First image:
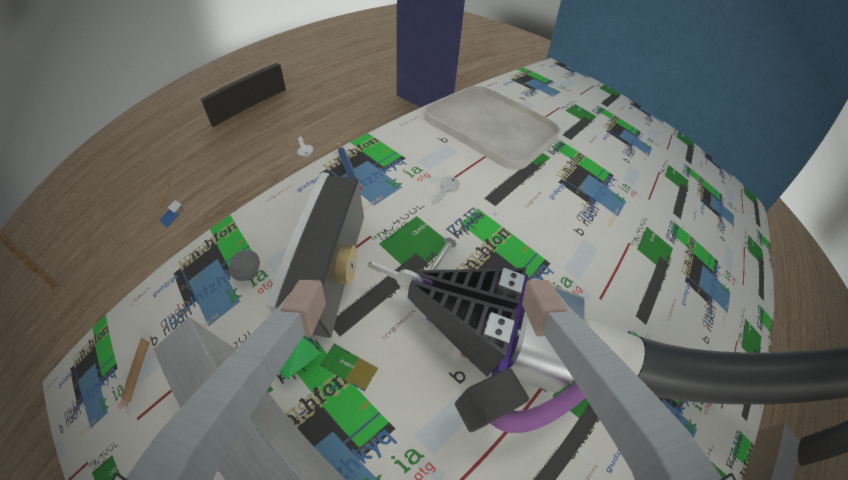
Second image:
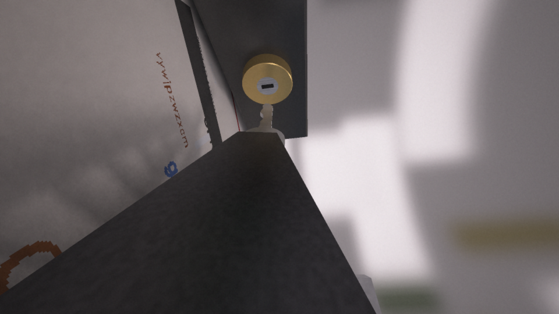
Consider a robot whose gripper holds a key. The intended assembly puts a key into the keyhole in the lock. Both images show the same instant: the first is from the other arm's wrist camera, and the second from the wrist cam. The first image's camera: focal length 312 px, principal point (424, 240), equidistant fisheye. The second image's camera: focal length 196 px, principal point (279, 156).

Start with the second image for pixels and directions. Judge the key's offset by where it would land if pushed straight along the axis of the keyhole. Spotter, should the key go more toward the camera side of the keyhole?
Yes
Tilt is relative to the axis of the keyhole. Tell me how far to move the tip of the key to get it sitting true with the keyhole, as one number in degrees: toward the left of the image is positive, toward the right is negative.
3°
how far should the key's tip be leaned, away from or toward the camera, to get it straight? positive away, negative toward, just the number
-16°
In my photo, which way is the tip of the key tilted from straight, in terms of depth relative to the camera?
Away from the camera
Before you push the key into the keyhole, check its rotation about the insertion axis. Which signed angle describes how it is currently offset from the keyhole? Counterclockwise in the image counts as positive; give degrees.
-10°
